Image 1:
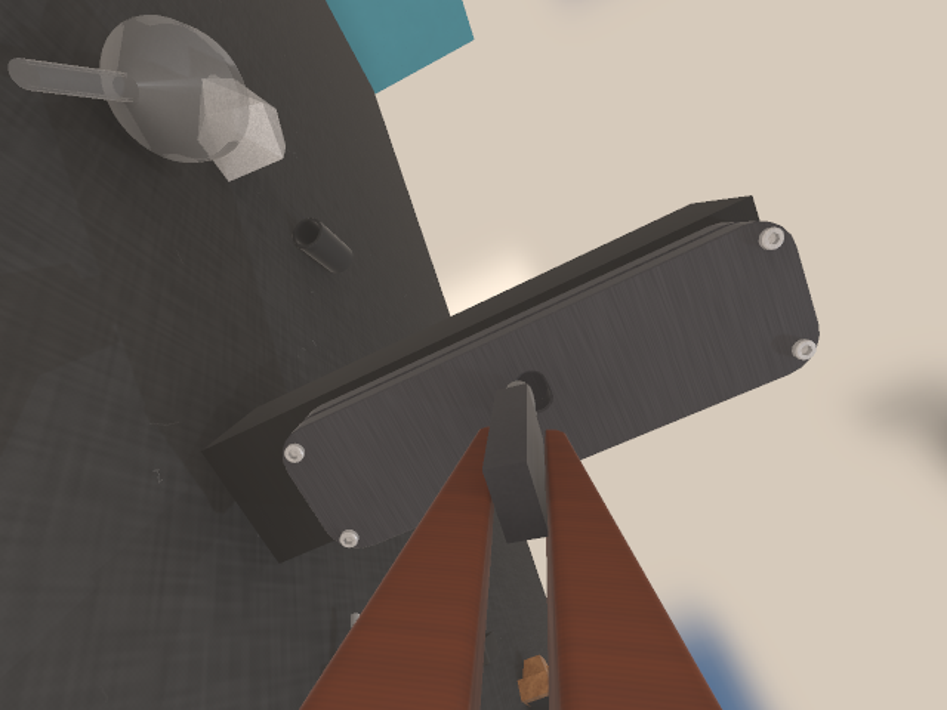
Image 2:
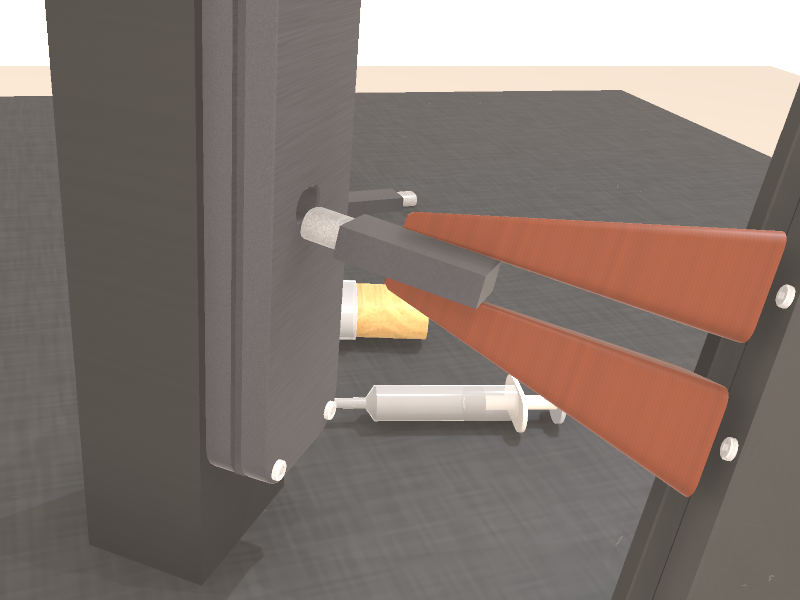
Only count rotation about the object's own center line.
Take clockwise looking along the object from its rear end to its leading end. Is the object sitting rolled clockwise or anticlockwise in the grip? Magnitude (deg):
anticlockwise, 17°
